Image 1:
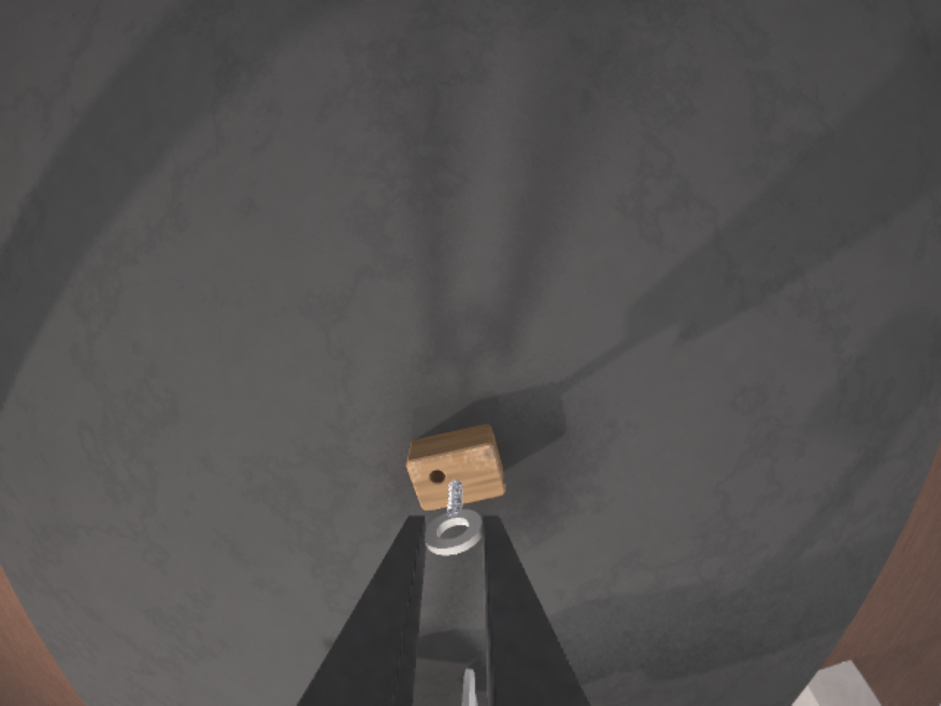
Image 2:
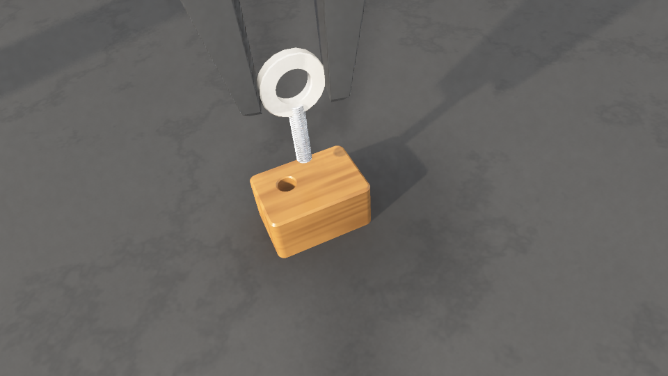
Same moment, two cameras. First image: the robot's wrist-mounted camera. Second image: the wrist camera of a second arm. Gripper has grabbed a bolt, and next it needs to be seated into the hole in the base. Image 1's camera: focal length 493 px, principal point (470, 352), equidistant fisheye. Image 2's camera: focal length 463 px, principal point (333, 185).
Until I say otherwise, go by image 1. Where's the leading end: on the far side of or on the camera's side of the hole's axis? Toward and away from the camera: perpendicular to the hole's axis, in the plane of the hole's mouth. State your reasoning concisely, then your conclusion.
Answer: Image 1: leading end at (455, 485), hole at (437, 477)
Image 2: leading end at (304, 158), hole at (286, 183)
Let g be the gap along the axis, d the offset away from image 1's camera, and s the offset to the right in image 1
s ≈ 7.0 mm
In image 1 it looks 2.2 mm out along the axis: 0.53 g + 0.85 d - 0.03 s = 2.2
In image 2 it looks 6.6 mm out along the axis: 0.7 g - 0.71 d - 0.1 s = 6.6
Solving: g = 8.2 mm, d = -2.2 mm
Answer: camera's side

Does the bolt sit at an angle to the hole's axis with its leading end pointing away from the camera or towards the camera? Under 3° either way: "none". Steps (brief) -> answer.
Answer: If it were straight, the bolt would be seen about 33° from end-on
It's seen about 33° from end-on
Its rear end leans 33 - 33 = 0°
Answer: none

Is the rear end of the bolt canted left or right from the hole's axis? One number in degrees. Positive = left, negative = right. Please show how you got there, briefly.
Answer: Leading end at (455, 485)
30 mm back along its center line: (453, 535)
If it were straight, that would be at (453, 535)
The difference has a component of 0.0 px left
At about 3.19 px/mm, that's 0.0 / 3.19 = 0.0 mm
Its rear end leans asin(0.0 / 30) = 0° that way
Answer: 0
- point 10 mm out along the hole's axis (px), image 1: (436, 491)
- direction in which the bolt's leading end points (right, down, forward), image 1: [0.00, -0.30, 0.95]
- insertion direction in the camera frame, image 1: [0.00, -0.30, 0.95]
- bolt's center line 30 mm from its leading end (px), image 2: (290, 77)
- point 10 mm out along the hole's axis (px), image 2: (281, 161)
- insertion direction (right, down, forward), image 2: [0.08, 0.68, 0.73]
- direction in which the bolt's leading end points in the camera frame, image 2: [0.08, 0.68, 0.73]
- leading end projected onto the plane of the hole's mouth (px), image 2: (307, 176)
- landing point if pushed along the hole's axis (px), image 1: (456, 473)
